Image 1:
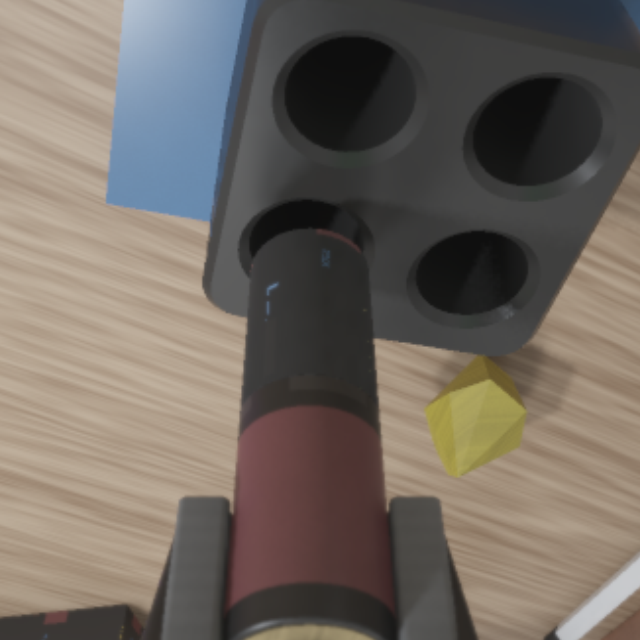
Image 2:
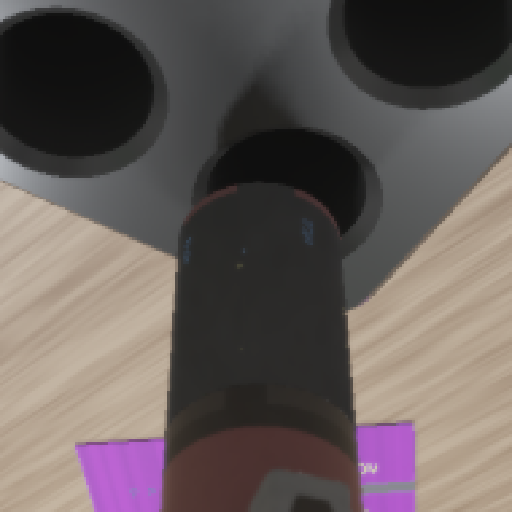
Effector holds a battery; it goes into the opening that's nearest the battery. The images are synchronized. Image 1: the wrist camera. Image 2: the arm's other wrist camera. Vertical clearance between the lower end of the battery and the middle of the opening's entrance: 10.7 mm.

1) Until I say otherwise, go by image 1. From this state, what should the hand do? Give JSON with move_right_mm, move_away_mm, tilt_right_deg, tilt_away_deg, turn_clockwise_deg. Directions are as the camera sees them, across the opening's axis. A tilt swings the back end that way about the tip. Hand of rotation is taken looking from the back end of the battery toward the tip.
{"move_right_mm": -0.6, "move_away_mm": 4.3, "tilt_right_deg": 0, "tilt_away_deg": 0, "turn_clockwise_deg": 0}
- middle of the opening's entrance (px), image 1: (306, 252)
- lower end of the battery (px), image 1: (309, 273)
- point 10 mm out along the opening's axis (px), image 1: (306, 288)
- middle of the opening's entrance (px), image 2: (287, 203)
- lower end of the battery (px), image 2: (259, 244)
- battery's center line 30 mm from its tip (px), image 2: (260, 423)
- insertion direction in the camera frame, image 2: [0.00, -0.66, 0.75]
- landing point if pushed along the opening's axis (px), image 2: (258, 192)
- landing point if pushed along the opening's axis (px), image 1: (309, 235)

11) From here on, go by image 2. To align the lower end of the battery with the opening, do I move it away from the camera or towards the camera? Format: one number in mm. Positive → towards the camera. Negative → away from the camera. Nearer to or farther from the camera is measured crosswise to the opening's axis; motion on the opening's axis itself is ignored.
-2

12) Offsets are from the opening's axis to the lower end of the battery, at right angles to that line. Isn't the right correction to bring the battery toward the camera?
No

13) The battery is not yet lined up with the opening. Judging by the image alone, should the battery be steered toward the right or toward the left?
Toward the right
